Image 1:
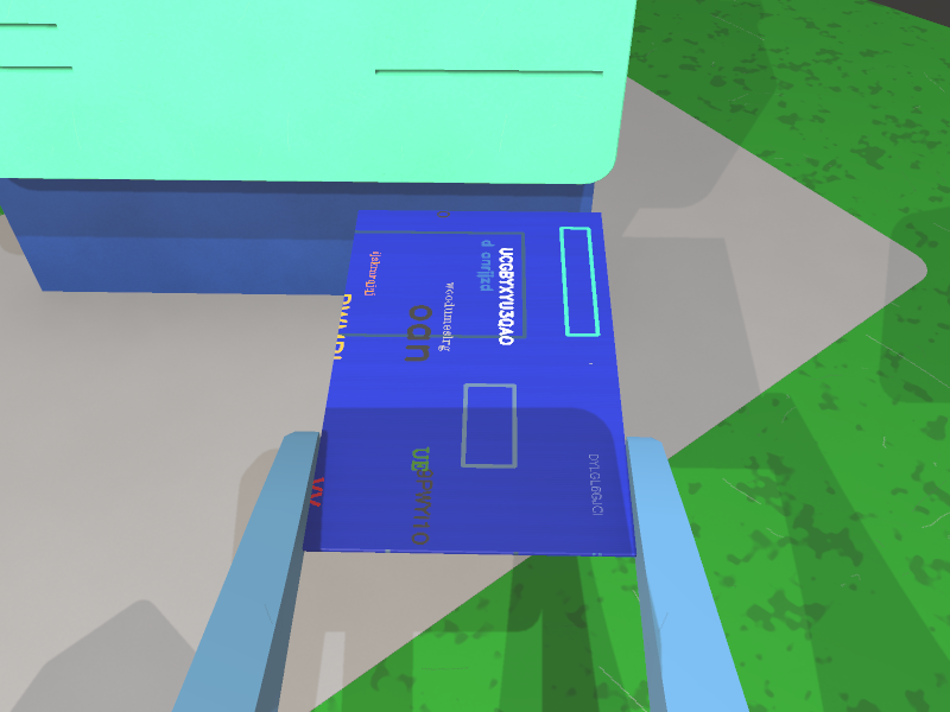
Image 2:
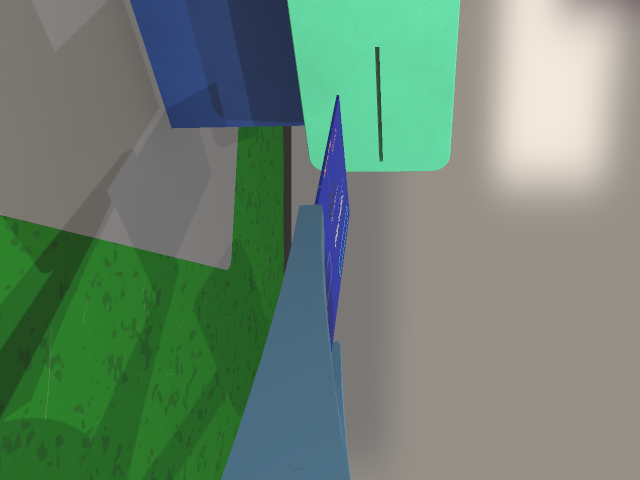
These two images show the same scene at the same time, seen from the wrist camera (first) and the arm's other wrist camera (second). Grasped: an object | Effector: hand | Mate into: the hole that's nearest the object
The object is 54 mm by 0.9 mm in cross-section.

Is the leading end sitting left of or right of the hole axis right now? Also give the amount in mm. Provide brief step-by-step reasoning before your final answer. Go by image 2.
Leading end at (343, 159), hole at (379, 108)
Gap along the axis ≈ 38.3 mm
Pushed straight in, it lands at (352, 106)
Its miss has a component of 27.2 px left
Scale that way ≈ 2.36 px/mm
Offset = 27.2 / 2.36 = 11.5 mm
Answer: 11.5 mm left

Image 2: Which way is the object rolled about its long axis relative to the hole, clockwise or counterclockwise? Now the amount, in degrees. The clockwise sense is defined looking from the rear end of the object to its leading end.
0 degrees

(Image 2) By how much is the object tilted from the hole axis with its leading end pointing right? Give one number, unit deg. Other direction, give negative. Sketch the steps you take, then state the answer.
Leading end at (343, 159)
50 mm back along its center line: (328, 253)
If it were straight, that would be at (328, 253)
The difference has a component of 0.1 px right
At about 3.2 px/mm, that's 0.1 / 3.2 = 0.0 mm
Its rear end leans asin(0.0 / 50) = 0° that way
Answer: 0

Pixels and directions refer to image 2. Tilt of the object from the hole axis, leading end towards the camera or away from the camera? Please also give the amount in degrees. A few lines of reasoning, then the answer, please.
Leading end at (343, 159)
50 mm back along its center line: (328, 253)
If it were straight, that would be at (328, 253)
The difference has a component of 0.2 px away from the camera
At about 2.24 px/mm, that's 0.2 / 2.24 = 0.1 mm
Its rear end leans asin(0.1 / 50) = 0° that way
Answer: 0 degrees
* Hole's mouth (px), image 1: (488, 73)
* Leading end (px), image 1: (479, 212)
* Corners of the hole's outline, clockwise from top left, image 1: (377, 69), (600, 70), (599, 77), (378, 75)
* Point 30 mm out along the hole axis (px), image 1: (486, 147)
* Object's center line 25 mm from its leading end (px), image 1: (477, 290)
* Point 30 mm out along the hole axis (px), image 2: (375, 149)
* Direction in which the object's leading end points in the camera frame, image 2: [0.12, -0.68, 0.72]
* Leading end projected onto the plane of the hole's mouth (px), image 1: (482, 114)
